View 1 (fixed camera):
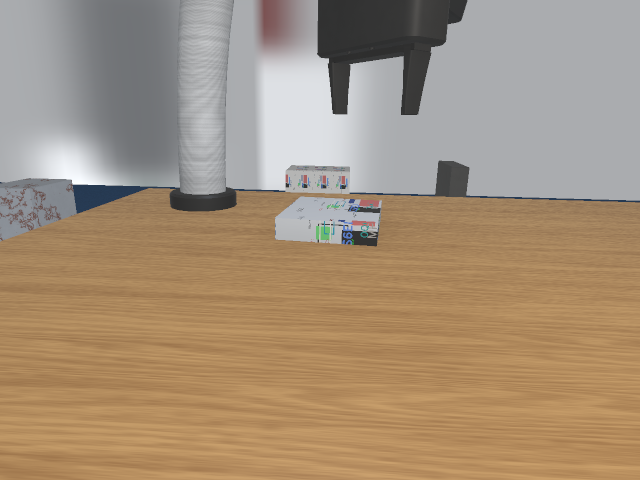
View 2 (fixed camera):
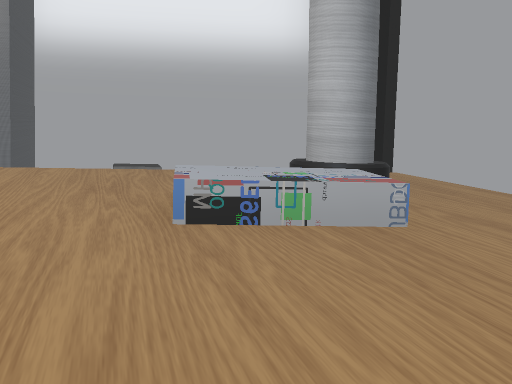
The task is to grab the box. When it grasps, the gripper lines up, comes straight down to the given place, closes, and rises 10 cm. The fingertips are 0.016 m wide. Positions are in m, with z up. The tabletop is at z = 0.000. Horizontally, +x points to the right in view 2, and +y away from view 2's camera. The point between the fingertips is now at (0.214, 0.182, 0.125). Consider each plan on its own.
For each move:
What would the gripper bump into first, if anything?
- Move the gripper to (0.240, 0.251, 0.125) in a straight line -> Nothing
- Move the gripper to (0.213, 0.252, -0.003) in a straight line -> The box
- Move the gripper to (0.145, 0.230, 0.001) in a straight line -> The box
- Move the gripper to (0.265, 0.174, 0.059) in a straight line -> Nothing
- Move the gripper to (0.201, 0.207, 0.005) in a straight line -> The box
